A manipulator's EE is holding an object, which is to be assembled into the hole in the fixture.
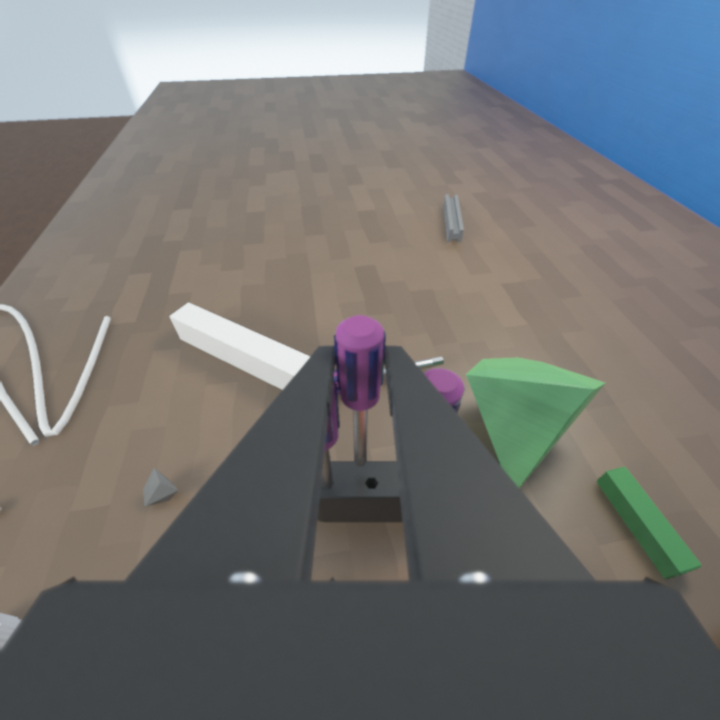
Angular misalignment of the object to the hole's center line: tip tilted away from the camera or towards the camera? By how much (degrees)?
Towards, 1°
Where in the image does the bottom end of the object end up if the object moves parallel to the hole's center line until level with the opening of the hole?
[360, 471]
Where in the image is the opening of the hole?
[371, 483]
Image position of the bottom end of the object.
[360, 461]
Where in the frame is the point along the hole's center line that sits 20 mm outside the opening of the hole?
[372, 466]
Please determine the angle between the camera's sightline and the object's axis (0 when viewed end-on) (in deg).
28°
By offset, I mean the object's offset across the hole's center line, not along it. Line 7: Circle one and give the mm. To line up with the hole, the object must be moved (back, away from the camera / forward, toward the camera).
Forward, toward the camera, 6.6 mm
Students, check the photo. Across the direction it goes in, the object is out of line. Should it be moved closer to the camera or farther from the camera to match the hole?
Closer
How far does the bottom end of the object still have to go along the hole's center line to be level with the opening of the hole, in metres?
0.0125 m
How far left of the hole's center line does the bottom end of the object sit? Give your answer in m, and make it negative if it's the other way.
0.0066
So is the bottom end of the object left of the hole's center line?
Yes
